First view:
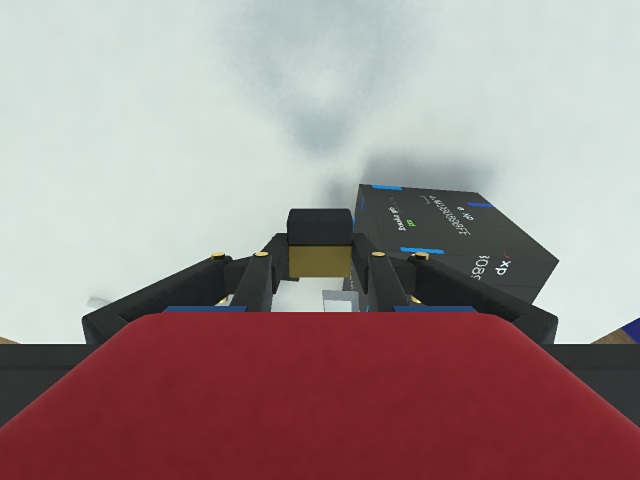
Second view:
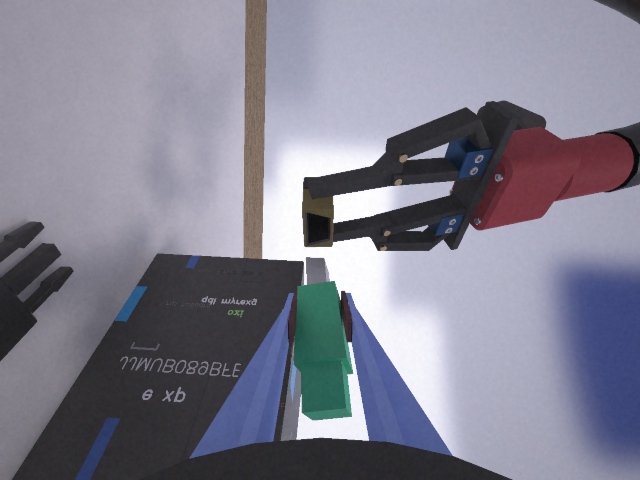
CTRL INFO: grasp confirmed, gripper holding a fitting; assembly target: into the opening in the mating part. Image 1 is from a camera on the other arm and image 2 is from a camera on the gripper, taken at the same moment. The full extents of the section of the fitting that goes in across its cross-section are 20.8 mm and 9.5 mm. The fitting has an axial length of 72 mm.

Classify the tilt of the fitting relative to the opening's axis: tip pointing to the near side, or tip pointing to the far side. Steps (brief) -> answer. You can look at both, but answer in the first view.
Tip at [338, 295]
10 mm back along its center line: [339, 309]
If it were straight, that would be at [338, 309]
The difference has a component of 0.6 px to the near side
At about 1.21 px/mm, that's 0.6 / 1.21 = 0.5 mm
Its rear end leans asin(0.5 / 10) = 3° that way, so its tip points to the far side
Answer: Far side
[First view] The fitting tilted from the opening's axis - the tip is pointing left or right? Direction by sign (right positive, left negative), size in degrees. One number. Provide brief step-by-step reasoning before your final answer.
Tip at [338, 295]
10 mm back along its center line: [339, 309]
If it were straight, that would be at [338, 309]
The difference has a component of 1.6 px right
At about 1.78 px/mm, that's 1.6 / 1.78 = 0.9 mm
Its rear end leans asin(0.9 / 10) = 5° that way, so its tip points left
Answer: -5
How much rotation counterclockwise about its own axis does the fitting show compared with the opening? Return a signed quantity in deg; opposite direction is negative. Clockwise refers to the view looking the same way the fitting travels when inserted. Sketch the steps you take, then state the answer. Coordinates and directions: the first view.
Across its tip, its midline runs from [321, 294] to [356, 296]
Matched to the opening, that would run from [321, 296] to [356, 294]
So it's rolled about 11° counterclockwise
Answer: 11
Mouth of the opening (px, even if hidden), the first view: [319, 268]
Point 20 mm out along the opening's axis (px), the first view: [319, 298]
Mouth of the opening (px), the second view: [318, 229]
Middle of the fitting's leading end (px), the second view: [318, 265]
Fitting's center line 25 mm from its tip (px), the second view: [321, 307]
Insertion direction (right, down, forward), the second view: [-0.01, -0.73, 0.69]
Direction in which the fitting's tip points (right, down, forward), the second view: [-0.06, -0.78, 0.62]
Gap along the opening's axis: 17.8 mm
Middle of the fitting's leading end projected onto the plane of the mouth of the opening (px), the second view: [318, 242]
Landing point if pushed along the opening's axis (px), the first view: [339, 268]
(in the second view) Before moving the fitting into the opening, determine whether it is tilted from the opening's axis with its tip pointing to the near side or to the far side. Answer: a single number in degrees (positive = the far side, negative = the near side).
-5
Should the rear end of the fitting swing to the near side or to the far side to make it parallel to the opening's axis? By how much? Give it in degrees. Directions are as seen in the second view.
5° to the near side
